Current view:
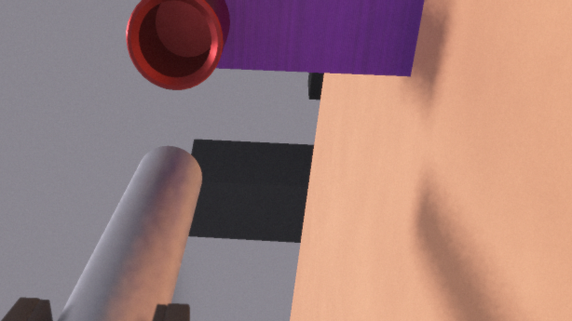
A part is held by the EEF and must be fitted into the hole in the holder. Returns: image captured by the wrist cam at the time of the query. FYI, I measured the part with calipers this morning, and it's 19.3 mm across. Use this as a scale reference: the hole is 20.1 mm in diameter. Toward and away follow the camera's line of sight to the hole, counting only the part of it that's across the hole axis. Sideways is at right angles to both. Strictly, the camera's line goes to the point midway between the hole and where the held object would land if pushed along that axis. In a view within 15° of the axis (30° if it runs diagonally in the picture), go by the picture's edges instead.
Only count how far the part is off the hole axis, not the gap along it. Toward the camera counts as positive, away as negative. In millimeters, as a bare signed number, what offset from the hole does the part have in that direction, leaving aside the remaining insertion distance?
-35
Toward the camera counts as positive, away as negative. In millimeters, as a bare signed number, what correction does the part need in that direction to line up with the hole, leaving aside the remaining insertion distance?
35
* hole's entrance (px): (174, 41)
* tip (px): (169, 177)
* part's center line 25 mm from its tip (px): (156, 212)
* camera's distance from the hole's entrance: 17.9 cm
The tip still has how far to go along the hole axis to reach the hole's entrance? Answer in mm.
Can't tell exactly when looking along the axis: probably 0 to 11 mm. A look from the side would help.
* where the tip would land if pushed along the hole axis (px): (171, 172)
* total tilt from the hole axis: 0 degrees
